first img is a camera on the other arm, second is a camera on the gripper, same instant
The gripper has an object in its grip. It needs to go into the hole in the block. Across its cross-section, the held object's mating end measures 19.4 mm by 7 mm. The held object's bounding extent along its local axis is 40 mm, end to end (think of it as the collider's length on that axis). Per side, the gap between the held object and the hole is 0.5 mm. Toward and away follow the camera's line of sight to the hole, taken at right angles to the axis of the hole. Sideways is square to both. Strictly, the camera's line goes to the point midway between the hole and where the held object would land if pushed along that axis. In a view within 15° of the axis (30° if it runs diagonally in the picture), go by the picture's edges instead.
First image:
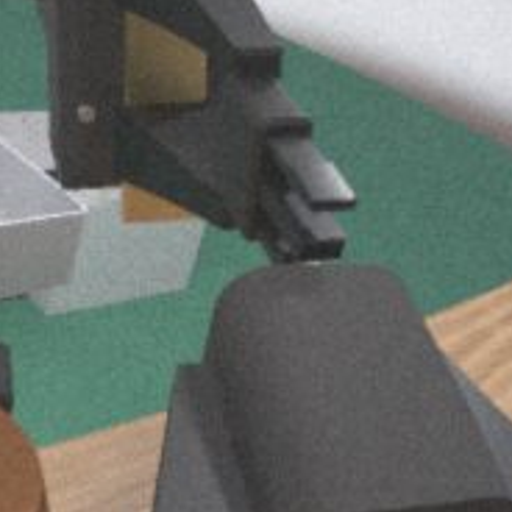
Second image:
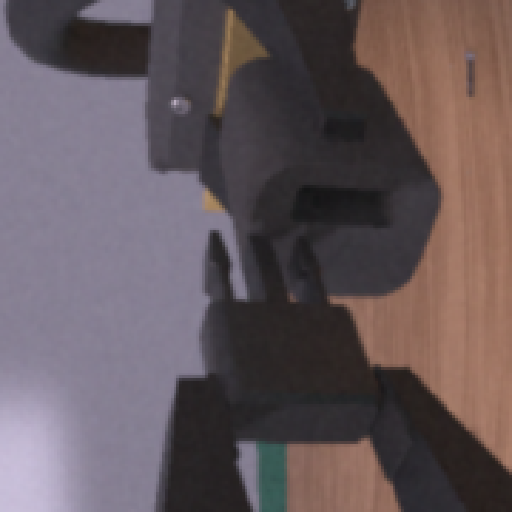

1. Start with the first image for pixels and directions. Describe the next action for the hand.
Swing the object's rear end 5° right, pivoting on its tip. Roll it 2° counterclockwise, as seen from its rear end. Move the object 15 mm left and 10 mm away from the camera. Then guide it straight in.
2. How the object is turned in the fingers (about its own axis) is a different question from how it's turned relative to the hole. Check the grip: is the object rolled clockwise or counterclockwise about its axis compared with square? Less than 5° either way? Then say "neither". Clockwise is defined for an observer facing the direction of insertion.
neither
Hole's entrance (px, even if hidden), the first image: (256, 354)
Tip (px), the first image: (323, 252)
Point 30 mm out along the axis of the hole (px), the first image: (219, 237)
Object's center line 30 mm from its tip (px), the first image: (257, 153)
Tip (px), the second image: (254, 250)
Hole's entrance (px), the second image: (348, 206)
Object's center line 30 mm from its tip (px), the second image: (288, 373)
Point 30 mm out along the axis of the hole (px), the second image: (391, 331)
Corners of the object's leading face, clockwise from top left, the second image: (209, 230), (306, 236), (297, 269), (202, 263)
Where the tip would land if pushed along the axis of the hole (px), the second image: (252, 236)
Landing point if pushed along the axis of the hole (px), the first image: (331, 268)
